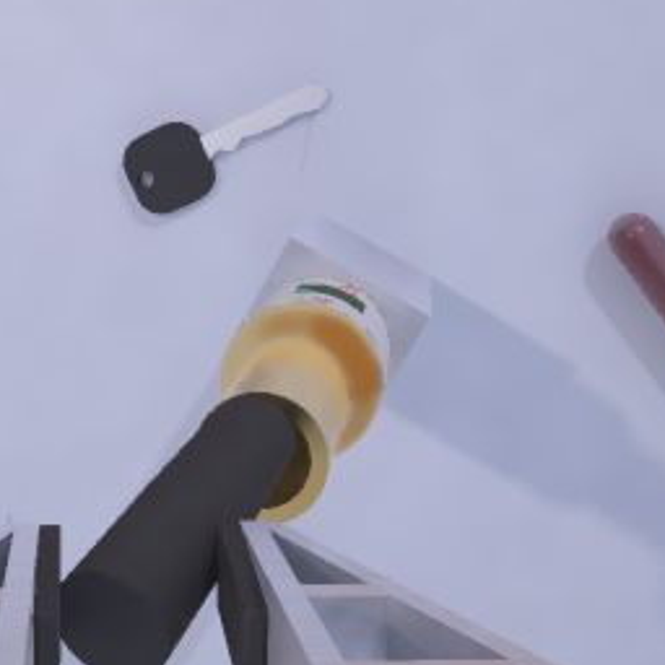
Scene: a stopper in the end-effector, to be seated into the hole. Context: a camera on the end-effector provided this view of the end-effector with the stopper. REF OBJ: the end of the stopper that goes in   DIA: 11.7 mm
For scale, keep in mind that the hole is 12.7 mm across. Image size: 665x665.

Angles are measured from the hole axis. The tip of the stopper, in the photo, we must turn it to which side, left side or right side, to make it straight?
left
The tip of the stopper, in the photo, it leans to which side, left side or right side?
right
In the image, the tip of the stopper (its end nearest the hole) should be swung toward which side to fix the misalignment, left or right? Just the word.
left
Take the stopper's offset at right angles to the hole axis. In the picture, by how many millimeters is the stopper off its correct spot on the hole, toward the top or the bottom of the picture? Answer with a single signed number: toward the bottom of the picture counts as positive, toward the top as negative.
-4.8 mm
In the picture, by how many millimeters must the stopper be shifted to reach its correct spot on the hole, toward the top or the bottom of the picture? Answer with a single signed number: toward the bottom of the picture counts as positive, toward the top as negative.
+4.8 mm
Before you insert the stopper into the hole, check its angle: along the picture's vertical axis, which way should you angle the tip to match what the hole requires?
Down
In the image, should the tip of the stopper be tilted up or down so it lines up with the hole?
down
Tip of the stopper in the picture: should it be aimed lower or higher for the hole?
lower
